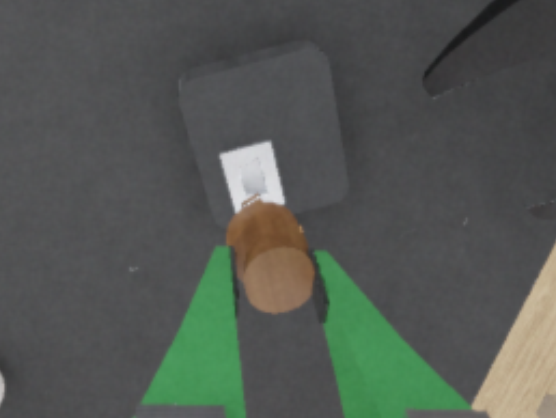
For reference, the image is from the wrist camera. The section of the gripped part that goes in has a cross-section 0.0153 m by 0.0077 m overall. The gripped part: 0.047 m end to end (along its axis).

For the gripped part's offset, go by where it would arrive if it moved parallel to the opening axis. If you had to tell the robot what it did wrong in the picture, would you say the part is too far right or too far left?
I'd say it's too far left.

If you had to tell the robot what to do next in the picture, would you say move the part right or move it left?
I'd say move it right.

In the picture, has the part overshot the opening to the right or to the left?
It has overshot to the left.

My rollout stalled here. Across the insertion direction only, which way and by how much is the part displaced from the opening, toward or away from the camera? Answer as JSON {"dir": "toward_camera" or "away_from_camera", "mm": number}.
{"dir": "away_from_camera", "mm": 2.5}

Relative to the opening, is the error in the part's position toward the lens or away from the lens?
Away from the lens

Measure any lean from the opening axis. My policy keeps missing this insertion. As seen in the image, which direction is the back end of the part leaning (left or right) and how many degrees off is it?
Right, 3 degrees

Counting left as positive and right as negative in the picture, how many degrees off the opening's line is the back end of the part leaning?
-3°

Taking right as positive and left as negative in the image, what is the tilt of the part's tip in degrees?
-3°
